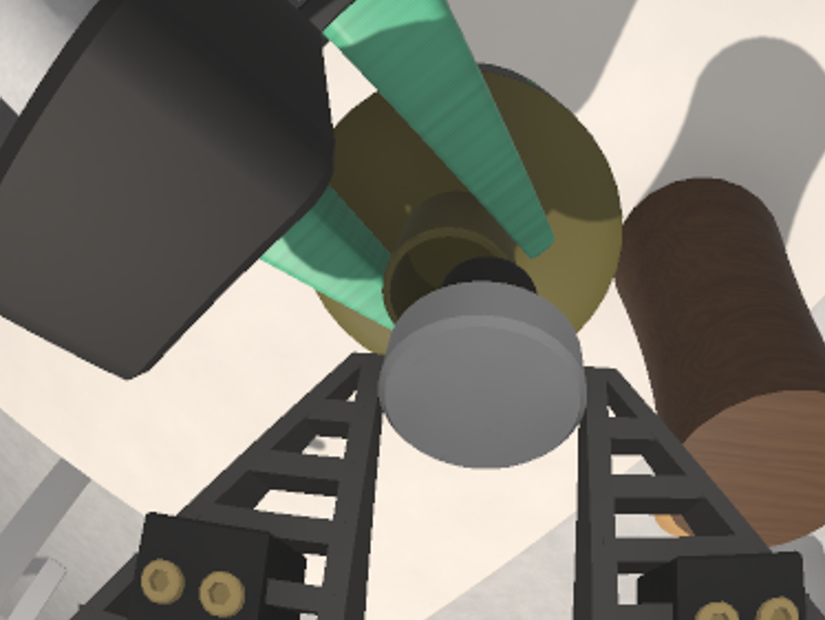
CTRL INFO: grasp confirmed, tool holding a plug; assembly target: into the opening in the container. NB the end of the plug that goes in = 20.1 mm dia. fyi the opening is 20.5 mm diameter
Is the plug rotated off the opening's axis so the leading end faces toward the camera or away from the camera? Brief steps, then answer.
Leading end at (488, 298)
20 mm back along its center line: (483, 378)
If it were straight, that would be at (487, 357)
The difference has a component of 22.0 px away from the camera
At about 6.24 px/mm, that's 22.0 / 6.24 = 3.5 mm
Its back end leans asin(3.5 / 20) = 10° that way, so its leading end points toward the camera
Final answer: Toward

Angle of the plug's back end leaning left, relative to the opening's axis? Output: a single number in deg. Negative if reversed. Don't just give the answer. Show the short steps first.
Leading end at (488, 298)
20 mm back along its center line: (483, 378)
If it were straight, that would be at (487, 357)
The difference has a component of 2.1 px left
At about 7.22 px/mm, that's 2.1 / 7.22 = 0.3 mm
Its back end leans asin(0.3 / 20) = 1° that way, so its leading end points right
Final answer: 1

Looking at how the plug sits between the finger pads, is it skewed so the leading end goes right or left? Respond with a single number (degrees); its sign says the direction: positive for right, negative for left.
0

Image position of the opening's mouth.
(449, 294)

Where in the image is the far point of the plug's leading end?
(484, 337)

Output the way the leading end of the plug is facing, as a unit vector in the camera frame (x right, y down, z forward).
[0.04, -0.60, 0.80]

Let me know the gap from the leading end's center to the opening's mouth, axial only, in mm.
1.6 mm

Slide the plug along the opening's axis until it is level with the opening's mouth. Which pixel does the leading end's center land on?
(488, 295)

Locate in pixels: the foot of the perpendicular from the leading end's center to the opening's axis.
(449, 297)

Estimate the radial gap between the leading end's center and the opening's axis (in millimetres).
6.5 mm
